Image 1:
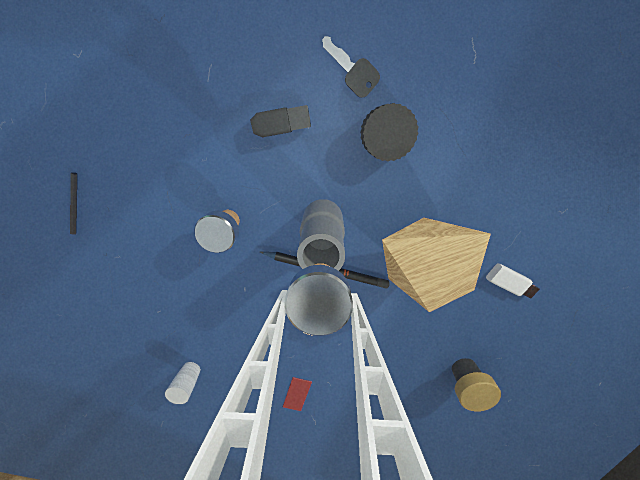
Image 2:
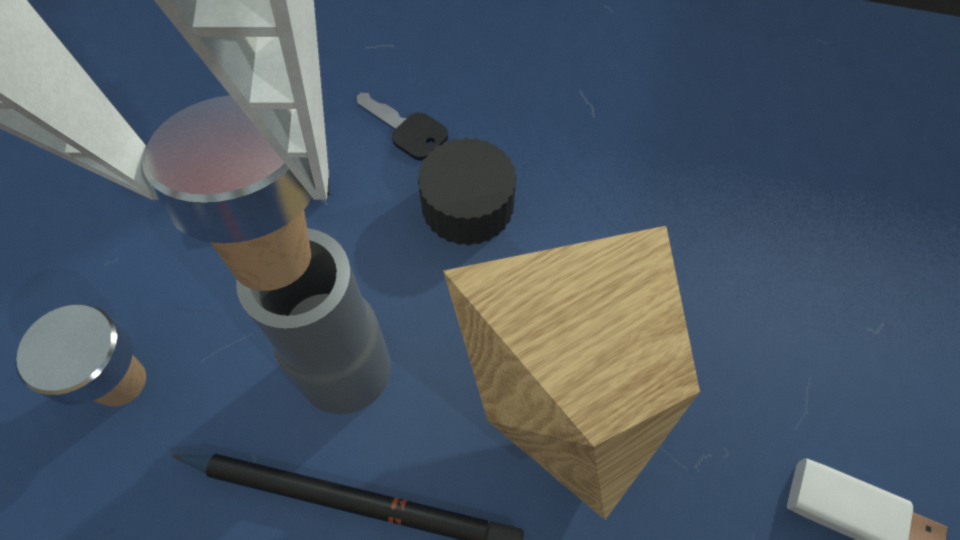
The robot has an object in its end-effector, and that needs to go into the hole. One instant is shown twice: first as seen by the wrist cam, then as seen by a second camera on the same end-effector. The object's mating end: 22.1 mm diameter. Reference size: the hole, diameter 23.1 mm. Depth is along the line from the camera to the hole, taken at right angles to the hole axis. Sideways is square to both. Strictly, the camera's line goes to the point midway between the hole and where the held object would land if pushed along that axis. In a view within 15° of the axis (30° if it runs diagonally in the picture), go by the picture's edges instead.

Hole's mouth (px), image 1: [321, 256]
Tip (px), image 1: [320, 278]
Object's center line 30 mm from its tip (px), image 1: [319, 300]
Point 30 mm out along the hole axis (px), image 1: [319, 280]
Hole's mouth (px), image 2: [293, 276]
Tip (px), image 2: [271, 259]
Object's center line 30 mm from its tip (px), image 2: [232, 164]
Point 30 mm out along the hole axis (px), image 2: [259, 215]
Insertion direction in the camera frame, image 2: [0.00, 0.45, 0.90]
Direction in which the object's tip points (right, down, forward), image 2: [0.01, 0.61, 0.80]
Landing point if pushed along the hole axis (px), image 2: [292, 294]
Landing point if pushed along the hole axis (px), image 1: [321, 263]
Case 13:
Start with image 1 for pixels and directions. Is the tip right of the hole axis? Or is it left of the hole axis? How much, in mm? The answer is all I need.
Right, 0.3 mm
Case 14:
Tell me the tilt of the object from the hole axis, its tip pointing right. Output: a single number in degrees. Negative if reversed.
1
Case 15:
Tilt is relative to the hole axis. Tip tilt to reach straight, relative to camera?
11° toward the camera.
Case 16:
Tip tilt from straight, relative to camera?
11° away from the camera.
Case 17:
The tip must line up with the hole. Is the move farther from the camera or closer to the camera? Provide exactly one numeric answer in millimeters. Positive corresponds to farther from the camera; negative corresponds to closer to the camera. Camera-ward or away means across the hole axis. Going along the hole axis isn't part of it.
-5.3
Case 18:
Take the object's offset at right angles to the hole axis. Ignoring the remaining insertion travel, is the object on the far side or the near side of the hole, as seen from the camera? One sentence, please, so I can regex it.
It is on the far side.
